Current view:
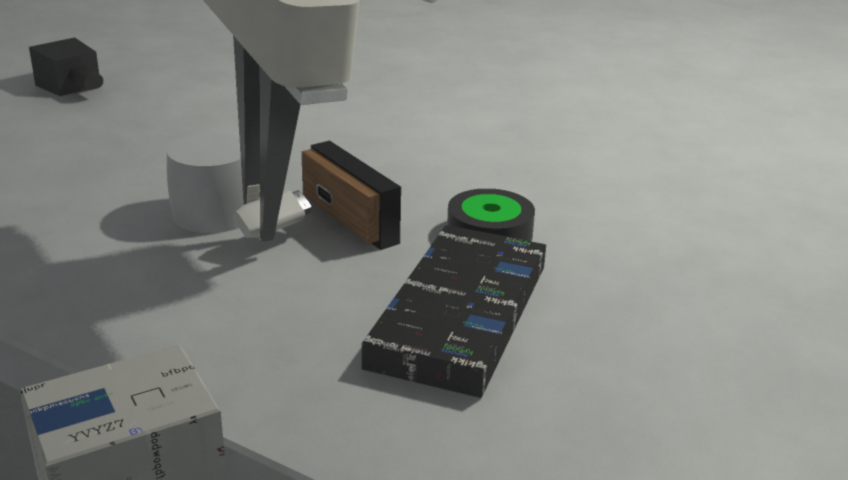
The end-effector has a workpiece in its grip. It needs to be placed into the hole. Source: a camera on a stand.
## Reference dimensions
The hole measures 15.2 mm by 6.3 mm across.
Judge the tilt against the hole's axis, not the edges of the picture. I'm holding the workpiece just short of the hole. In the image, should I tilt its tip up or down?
Down
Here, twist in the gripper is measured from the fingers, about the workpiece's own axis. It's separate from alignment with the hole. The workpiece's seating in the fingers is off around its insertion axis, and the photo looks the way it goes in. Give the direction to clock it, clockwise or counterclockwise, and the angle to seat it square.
counterclockwise, 25.5°
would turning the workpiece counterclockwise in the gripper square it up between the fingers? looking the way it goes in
yes
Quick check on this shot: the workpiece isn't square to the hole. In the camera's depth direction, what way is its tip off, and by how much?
Away from the camera, 8.2°
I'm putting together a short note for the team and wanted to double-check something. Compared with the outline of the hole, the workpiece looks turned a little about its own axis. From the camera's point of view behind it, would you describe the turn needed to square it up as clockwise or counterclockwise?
Counterclockwise
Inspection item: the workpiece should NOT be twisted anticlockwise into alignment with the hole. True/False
False
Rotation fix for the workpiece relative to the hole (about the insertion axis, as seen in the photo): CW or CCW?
CCW
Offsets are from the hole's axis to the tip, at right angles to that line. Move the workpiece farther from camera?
Yes
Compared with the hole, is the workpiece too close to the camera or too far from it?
Too close
